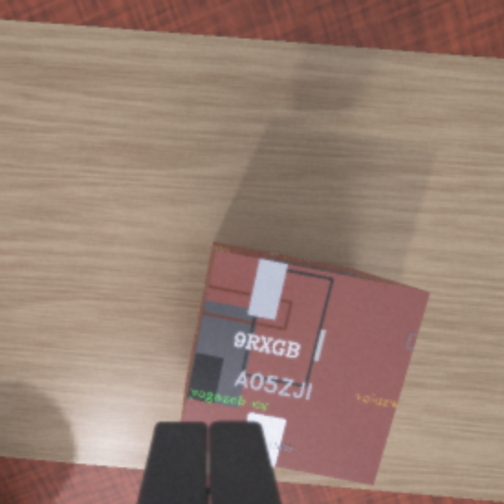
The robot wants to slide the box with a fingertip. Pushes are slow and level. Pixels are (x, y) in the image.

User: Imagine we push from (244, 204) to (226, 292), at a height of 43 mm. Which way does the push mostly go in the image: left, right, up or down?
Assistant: down

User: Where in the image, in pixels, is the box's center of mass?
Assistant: (280, 344)

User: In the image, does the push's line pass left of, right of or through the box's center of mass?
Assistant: Left of it

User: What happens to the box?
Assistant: It slides, and turns counterclockwise by about 20° (seen from above).
